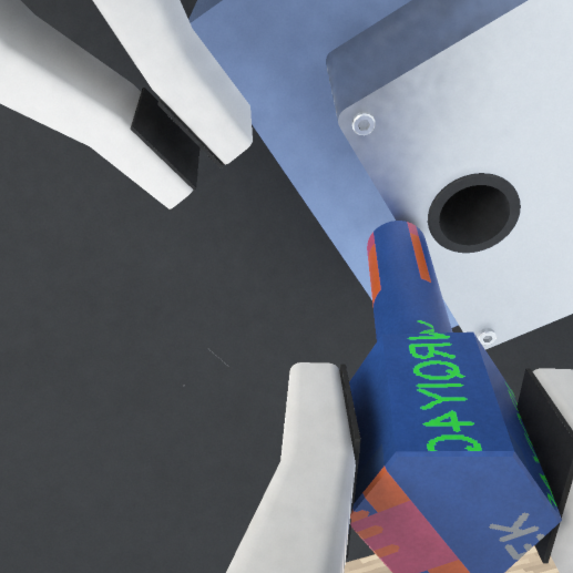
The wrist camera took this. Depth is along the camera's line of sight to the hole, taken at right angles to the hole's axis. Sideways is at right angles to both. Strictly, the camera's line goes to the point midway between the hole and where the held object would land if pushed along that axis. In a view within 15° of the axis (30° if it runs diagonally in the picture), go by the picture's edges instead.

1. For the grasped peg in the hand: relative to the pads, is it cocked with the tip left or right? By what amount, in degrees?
right, 5 degrees

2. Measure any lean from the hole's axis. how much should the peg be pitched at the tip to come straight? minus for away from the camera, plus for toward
+7°

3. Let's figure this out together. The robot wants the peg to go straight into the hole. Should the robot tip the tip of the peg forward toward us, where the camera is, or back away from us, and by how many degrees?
Forward toward us, 7 degrees.

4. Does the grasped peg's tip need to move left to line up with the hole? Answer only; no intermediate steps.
no

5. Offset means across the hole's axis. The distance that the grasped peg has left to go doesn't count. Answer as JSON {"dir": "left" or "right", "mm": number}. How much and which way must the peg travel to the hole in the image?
{"dir": "right", "mm": 22.0}

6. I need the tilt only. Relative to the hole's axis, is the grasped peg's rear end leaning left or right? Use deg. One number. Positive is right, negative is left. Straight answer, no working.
-1
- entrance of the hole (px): [474, 216]
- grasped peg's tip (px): [396, 247]
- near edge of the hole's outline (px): [464, 188]
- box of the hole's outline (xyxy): [439, 185, 509, 245]
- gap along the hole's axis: 1.2 mm
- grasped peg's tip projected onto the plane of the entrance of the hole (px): [395, 244]
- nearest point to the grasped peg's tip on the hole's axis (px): [475, 218]
